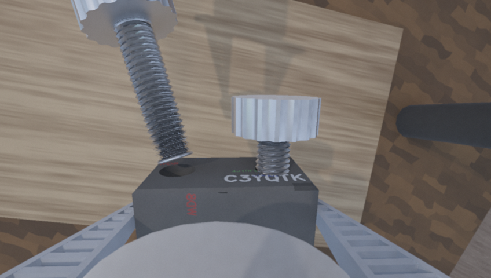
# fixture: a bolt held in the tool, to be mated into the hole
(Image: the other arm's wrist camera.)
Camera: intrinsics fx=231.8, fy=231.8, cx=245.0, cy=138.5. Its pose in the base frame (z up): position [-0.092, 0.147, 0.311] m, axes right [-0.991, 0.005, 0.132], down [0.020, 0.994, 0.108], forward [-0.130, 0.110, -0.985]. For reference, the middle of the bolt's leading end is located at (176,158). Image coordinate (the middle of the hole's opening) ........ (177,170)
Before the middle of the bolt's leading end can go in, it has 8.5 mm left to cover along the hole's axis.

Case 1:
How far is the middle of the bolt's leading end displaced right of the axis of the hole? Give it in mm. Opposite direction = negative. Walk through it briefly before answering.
Tip at (176,158), hole at (177,170)
Gap along the axis ≈ 8.5 mm
Pushed straight in, it lands at (177,173)
Its miss has a component of 0.9 px left
Scale that way ≈ 1.86 px/mm
Offset = 0.9 / 1.86 = 0.5 mm
Answer: -0.5
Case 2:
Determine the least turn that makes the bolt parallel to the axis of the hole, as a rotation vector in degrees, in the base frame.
[-13, -2, -16]
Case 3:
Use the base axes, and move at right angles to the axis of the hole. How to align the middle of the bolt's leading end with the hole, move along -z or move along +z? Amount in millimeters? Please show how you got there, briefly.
Move right ≈ 0.5 mm, along [-0.99, -0.02, -0.16]
Move farther from the camera ≈ 5.4 mm, along [0.17, -0.12, -0.98]
z: 0.5 × -0.16 + 5.4 × -0.98 = -5.4 mm
Answer: 5.4 mm -z
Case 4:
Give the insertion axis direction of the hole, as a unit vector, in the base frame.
[0.00, 0.99, -0.12]
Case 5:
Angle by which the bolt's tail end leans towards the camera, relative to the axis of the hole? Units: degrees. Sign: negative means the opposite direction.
-16
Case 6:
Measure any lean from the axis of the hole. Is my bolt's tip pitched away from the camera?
No.
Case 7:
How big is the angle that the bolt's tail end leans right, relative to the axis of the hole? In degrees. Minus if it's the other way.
-14
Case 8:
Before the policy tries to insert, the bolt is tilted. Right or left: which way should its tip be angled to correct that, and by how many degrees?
Left, 14 degrees
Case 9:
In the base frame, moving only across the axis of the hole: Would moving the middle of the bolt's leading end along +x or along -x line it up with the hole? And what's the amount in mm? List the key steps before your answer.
Move right ≈ 0.5 mm, along [-0.99, -0.02, -0.16]
Move farther from the camera ≈ 5.4 mm, along [0.17, -0.12, -0.98]
x: 0.5 × -0.99 + 5.4 × 0.17 = 0.4 mm
Answer: 0.4 mm +x
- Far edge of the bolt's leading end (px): (177,158)
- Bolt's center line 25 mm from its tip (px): (161,114)
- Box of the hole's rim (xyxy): [159, 164, 195, 177]
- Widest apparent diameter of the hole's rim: 37 px
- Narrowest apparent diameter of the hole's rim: 12 px
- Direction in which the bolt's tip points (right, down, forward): [0.30, 0.95, 0.03]
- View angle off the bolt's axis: 89 degrees
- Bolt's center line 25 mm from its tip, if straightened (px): (173,112)
